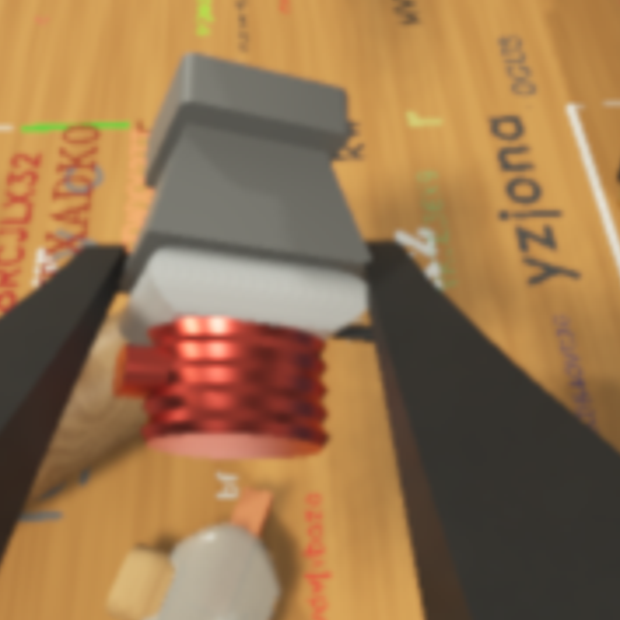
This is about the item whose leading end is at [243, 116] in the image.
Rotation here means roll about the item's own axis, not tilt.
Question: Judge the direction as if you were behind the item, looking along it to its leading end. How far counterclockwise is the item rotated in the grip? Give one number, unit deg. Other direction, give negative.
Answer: -22
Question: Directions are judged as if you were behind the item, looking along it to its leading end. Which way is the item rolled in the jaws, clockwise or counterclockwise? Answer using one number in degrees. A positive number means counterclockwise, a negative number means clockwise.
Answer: -22
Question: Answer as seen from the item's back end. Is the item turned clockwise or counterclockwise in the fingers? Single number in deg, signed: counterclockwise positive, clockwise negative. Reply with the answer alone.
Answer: -22
